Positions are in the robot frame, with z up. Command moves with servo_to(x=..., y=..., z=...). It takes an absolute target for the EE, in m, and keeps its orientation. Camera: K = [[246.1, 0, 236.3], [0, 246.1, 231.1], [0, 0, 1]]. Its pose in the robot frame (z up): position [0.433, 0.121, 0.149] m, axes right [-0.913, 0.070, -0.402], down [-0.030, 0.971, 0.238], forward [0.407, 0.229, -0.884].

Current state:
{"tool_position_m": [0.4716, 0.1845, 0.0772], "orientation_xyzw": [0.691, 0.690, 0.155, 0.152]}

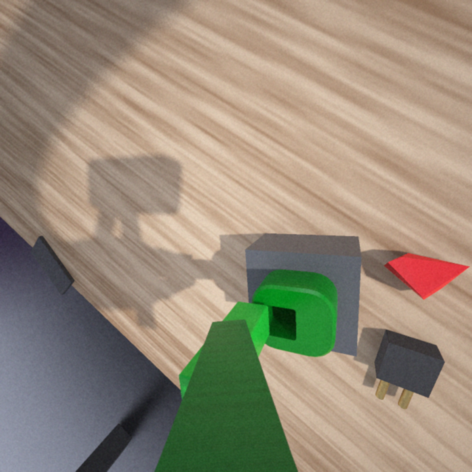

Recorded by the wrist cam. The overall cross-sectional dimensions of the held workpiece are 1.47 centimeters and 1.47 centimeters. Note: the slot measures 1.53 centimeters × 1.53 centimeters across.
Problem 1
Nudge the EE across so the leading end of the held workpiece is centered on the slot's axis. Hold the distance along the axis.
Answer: servo_to(x=0.4605, y=0.1860, z=0.0772)
